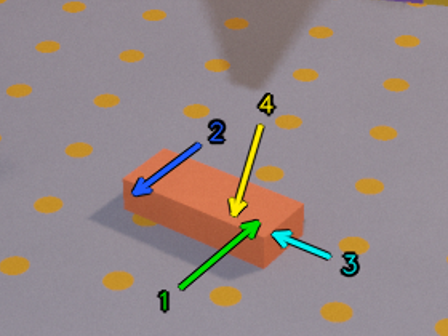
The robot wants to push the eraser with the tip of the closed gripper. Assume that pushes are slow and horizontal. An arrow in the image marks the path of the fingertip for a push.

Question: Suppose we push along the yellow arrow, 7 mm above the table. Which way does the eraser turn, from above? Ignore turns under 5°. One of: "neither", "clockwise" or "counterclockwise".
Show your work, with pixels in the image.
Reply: The push goes from [260, 126] to [234, 213].
In the image, it goes mostly down.
The center of mass is at [212, 206].
The push's line passes right of the center of mass.
Pushing down, right of the center of mass, turns it clockwise.
Answer: clockwise
